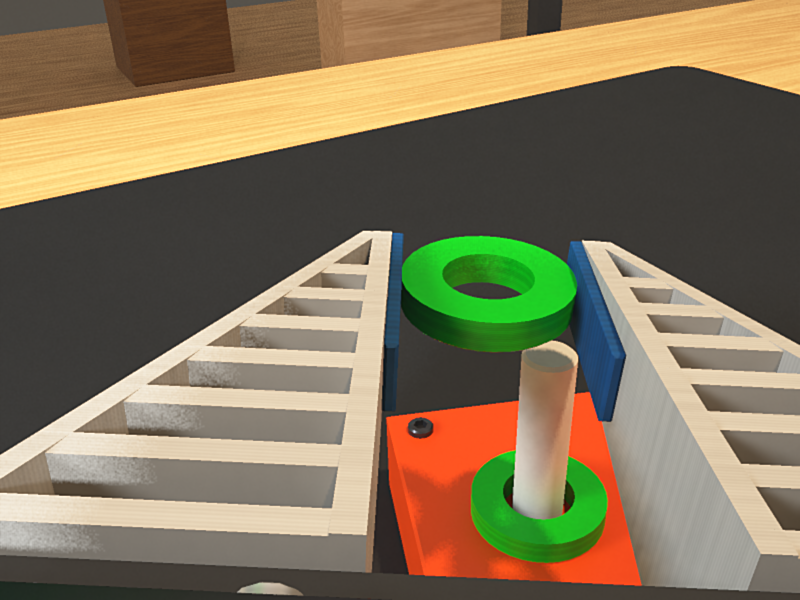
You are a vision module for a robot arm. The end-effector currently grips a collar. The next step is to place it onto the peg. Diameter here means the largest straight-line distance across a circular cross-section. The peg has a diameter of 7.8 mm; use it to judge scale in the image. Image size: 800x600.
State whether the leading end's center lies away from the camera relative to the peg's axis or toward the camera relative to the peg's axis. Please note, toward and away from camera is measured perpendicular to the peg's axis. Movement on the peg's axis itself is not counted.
Toward
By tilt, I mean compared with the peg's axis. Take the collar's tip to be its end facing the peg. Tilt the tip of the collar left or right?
Right
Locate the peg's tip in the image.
[549, 353]
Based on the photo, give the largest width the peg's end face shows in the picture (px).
49 px
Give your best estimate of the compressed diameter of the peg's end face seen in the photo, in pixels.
27 px
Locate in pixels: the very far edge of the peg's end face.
[549, 340]
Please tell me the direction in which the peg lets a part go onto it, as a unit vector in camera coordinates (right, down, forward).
[0.03, 0.86, 0.51]
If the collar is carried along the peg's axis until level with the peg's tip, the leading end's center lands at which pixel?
[483, 391]
